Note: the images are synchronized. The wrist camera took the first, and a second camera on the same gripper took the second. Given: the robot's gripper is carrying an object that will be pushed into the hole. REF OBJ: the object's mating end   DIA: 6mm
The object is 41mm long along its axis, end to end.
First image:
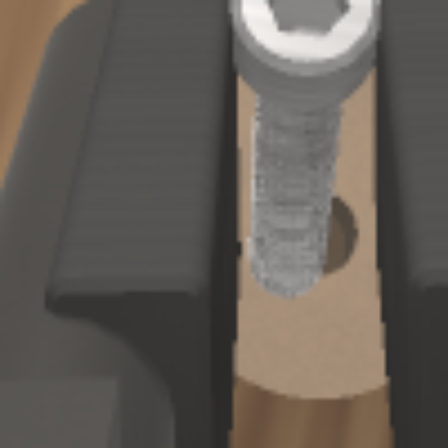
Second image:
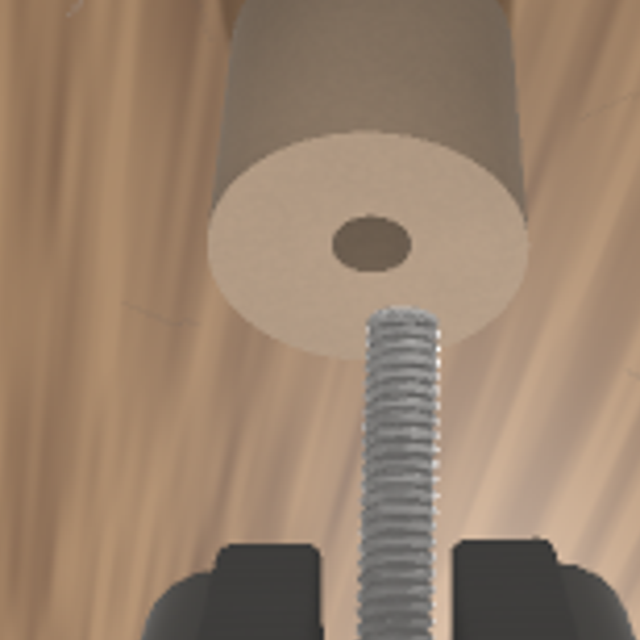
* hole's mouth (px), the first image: (317, 233)
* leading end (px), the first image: (286, 261)
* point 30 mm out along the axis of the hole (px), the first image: (328, 214)
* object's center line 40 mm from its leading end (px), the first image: (306, 6)
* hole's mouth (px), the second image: (371, 245)
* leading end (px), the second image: (403, 319)
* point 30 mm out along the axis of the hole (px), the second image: (365, 540)
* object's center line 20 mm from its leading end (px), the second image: (396, 571)
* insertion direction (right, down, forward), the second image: [0.00, -0.68, 0.73]
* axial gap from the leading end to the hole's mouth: 11 mm
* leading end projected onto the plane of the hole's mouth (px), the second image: (403, 224)
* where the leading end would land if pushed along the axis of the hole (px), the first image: (285, 265)
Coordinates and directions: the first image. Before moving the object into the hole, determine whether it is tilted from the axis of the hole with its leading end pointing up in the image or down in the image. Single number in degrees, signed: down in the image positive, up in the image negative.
20
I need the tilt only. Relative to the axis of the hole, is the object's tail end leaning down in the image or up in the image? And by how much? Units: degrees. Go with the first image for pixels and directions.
up, 20°
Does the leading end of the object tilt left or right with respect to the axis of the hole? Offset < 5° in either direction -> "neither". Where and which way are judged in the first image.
neither
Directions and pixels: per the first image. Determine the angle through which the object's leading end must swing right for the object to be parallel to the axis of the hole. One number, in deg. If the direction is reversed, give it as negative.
1
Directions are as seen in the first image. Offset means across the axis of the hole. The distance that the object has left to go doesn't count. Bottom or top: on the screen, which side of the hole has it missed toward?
bottom
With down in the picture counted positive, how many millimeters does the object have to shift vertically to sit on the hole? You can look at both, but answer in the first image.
-3 mm
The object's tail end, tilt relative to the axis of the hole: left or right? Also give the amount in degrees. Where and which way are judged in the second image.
left, 1°
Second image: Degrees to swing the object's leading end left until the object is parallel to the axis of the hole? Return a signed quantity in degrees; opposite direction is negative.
1
